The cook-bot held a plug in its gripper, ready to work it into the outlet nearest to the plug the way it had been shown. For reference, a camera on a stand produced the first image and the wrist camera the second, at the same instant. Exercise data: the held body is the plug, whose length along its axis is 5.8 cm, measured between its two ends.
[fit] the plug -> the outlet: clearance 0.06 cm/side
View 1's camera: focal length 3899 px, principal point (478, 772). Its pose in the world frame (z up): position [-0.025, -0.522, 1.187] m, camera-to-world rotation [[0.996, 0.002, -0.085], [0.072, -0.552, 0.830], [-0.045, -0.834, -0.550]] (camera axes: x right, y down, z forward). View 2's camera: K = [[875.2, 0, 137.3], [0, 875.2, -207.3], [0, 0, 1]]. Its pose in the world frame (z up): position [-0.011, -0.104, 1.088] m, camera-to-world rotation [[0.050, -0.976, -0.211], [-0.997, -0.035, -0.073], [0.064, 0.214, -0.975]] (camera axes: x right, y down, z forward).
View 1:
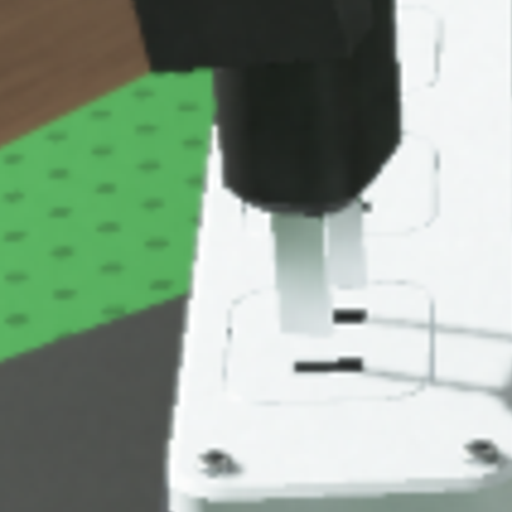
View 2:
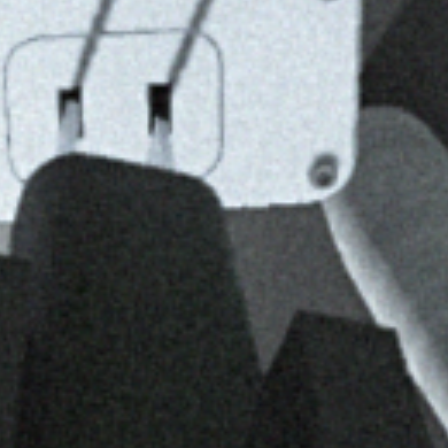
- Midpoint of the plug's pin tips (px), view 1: (324, 311)
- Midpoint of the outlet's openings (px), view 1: (330, 341)
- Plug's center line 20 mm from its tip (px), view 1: (313, 155)
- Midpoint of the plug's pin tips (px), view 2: (112, 129)
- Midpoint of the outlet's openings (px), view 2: (115, 111)
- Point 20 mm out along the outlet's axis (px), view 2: (121, 206)
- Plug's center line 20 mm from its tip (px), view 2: (118, 231)
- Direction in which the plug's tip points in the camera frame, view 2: [-0.06, -0.21, 0.97]
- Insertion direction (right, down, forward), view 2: [-0.06, -0.21, 0.97]
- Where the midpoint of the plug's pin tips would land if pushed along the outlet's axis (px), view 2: (111, 114)
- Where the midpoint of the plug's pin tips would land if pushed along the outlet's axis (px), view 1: (326, 339)

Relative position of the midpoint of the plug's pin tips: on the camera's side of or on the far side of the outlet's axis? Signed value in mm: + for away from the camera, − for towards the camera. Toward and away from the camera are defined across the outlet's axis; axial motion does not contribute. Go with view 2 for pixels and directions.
0

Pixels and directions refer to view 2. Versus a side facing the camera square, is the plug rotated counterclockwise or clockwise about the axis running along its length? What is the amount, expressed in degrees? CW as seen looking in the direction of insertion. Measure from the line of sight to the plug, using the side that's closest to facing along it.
18.0° clockwise

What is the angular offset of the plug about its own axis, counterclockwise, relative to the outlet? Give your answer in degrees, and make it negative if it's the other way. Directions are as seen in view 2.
-16.6
